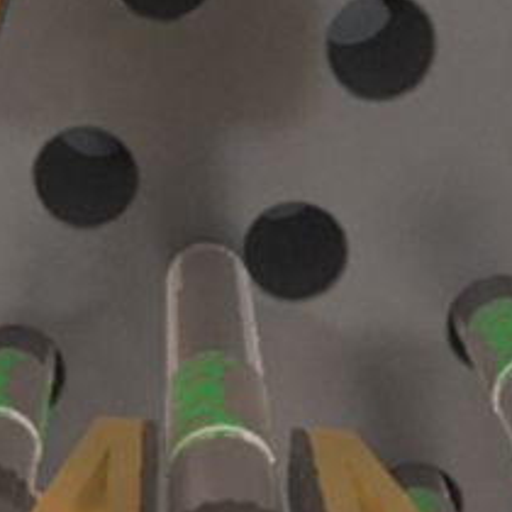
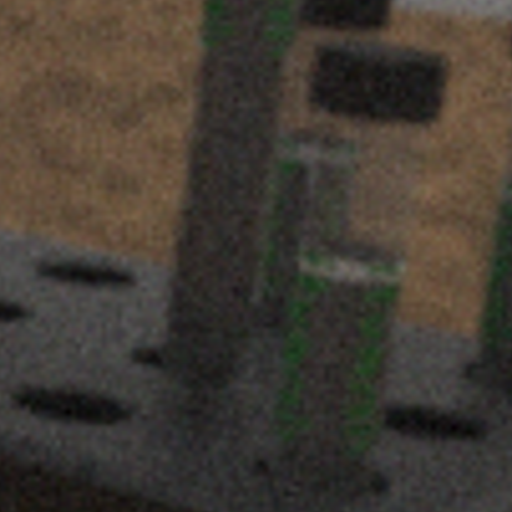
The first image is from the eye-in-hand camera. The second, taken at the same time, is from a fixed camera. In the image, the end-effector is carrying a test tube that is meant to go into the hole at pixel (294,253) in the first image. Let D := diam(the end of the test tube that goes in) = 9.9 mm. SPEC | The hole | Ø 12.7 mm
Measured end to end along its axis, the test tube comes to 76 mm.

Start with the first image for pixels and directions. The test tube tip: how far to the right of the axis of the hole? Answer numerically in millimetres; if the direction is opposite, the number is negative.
-11.2
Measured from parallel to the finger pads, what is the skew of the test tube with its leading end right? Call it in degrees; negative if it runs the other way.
0
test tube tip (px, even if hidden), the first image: (206, 270)
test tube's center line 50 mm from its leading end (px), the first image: (220, 453)
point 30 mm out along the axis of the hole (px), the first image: (318, 346)
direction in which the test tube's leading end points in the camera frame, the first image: [0.02, -0.31, 0.95]
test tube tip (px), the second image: (200, 387)
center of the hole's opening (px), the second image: (188, 361)
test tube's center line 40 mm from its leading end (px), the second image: (249, 23)
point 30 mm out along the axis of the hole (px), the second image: (224, 99)
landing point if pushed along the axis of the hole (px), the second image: (199, 388)
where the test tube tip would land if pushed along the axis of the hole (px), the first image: (206, 270)
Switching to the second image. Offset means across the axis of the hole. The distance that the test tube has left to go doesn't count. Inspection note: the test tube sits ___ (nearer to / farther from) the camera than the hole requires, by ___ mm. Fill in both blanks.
Nearer to, 11.1 mm
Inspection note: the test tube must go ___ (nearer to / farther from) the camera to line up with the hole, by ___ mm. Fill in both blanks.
Farther from, 11.1 mm
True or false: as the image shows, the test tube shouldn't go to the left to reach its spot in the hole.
False
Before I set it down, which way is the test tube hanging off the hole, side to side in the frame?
Right
